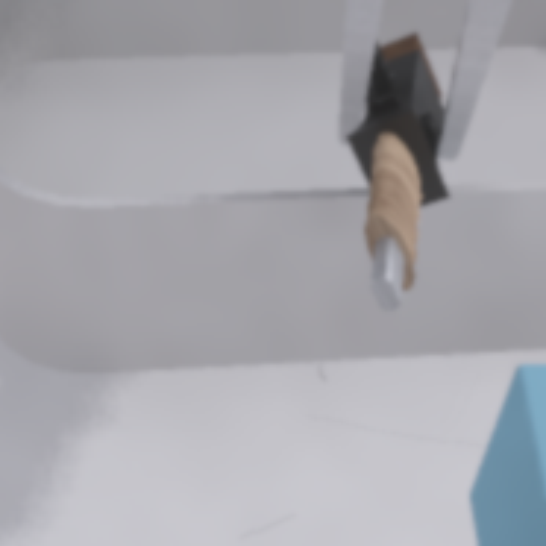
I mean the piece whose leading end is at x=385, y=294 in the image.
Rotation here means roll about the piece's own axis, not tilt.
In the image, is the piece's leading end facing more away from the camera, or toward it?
toward
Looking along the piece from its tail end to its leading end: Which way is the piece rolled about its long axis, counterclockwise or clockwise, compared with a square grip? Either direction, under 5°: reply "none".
clockwise
